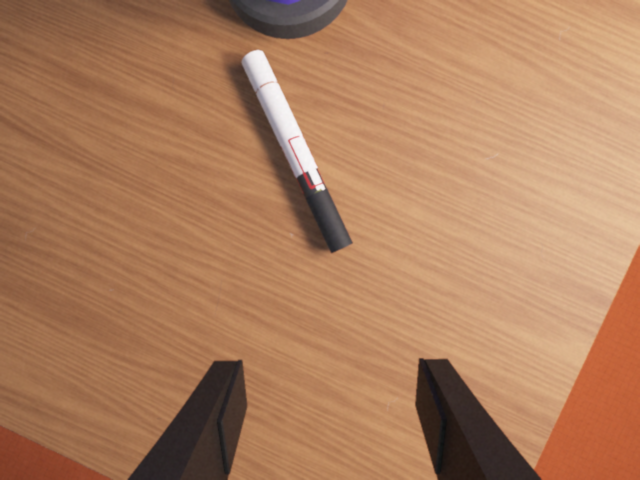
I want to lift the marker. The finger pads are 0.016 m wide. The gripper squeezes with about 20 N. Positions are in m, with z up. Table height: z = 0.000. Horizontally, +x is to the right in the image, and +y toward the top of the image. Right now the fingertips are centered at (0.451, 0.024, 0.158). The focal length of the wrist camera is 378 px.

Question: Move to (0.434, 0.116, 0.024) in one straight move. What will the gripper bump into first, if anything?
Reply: Nothing
